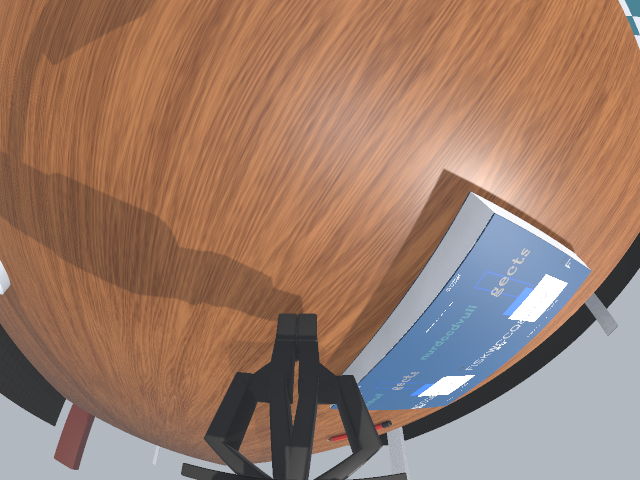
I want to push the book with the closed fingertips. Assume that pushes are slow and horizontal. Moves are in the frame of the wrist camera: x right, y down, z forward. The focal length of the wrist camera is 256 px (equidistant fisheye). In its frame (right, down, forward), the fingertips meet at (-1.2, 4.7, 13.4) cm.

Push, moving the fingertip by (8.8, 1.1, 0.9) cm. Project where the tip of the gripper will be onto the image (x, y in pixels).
(440, 331)

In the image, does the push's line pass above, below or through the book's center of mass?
Above it

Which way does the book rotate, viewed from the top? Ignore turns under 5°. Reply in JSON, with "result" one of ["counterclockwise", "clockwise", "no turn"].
{"result": "clockwise"}
